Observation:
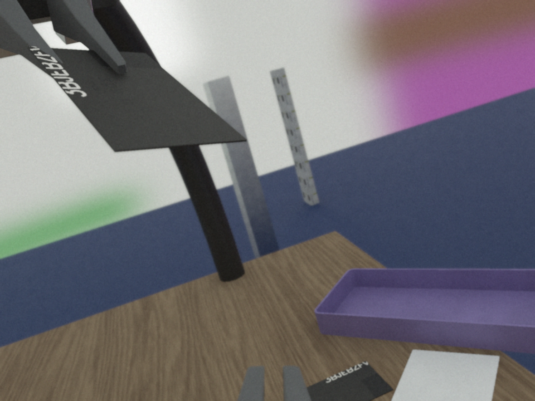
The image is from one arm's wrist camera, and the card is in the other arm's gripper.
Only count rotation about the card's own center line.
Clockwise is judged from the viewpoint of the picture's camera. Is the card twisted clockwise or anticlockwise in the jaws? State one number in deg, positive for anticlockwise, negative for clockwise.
-16
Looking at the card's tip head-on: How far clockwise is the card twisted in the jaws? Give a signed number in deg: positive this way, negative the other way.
16
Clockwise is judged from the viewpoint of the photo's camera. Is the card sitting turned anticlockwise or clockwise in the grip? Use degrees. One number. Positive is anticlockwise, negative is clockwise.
-16
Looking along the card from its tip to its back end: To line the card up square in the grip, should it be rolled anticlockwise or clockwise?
anticlockwise
